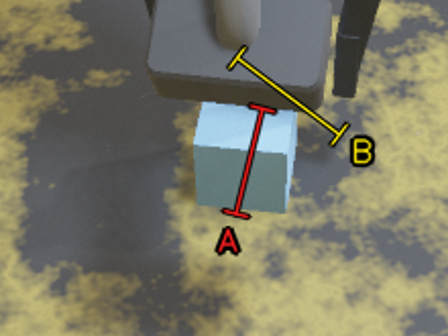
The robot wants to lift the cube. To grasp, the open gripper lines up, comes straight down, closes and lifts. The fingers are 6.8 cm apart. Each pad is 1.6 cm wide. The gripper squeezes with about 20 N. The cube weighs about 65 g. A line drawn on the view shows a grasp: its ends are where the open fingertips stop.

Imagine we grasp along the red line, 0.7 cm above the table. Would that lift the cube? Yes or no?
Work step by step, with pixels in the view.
Open fingertips: [236, 213] and [262, 108]
Way in: clear.
The fingers overlap it by 3.5 cm from their tips.
Width at the pads: 4.1 cm
Once gripped, the pads press on it head-on.
Weight: about 65 g
Center of mass: [247, 146], 0.1 cm horizontally from the middle of where it's gripped
The pads can hold that.
Answer: Yes
